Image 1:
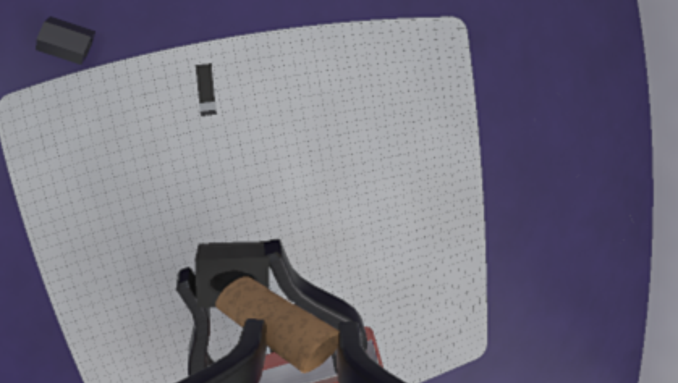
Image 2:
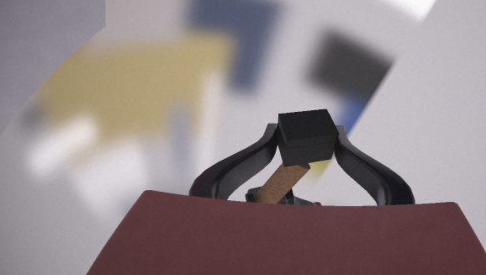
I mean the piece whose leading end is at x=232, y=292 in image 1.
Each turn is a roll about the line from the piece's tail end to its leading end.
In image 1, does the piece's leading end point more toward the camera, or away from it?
Away
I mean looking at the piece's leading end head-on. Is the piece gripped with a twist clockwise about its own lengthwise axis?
Yes
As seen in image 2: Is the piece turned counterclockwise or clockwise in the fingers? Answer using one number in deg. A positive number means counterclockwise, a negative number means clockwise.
-27
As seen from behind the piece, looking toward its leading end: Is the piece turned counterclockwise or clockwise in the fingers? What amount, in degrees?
Counterclockwise, 27 degrees
